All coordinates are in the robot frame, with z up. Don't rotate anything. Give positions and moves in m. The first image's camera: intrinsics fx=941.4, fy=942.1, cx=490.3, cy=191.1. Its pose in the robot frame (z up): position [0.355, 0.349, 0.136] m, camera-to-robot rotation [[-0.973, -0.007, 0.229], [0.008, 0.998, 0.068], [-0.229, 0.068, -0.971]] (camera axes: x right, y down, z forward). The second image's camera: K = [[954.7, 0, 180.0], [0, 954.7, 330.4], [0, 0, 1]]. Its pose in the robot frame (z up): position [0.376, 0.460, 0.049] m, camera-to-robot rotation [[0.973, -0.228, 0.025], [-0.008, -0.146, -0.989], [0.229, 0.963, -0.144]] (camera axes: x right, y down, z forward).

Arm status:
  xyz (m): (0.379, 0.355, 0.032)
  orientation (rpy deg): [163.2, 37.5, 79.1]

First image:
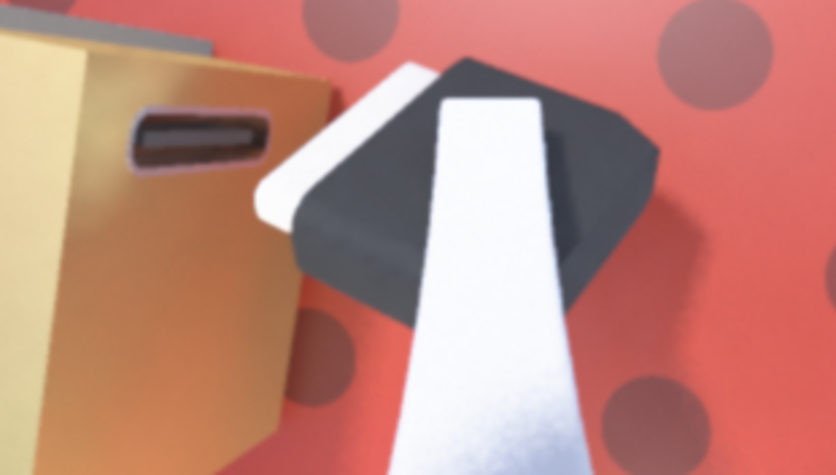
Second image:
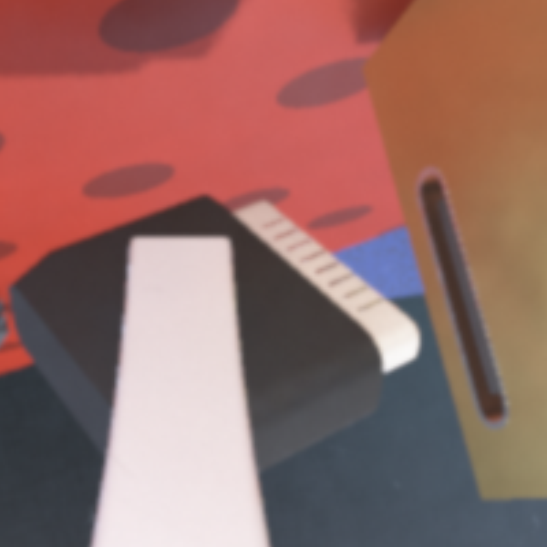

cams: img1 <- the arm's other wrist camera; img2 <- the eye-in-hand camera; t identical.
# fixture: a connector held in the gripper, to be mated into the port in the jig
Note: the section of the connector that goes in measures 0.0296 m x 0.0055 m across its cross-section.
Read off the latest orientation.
[163.2, 37.5, 79.1]
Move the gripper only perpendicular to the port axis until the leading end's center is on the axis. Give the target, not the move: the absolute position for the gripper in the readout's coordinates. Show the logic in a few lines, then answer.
Now at (0.379, 0.355, 0.032)
Move by (0.001, 0.003, 0.006)
x: 0.379 + 0.001 = 0.380
y: 0.355 + 0.003 = 0.358
z: 0.032 + 0.006 = 0.038
Answer: (0.380, 0.358, 0.038)
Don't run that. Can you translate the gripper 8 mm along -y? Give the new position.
(0.379, 0.347, 0.032)
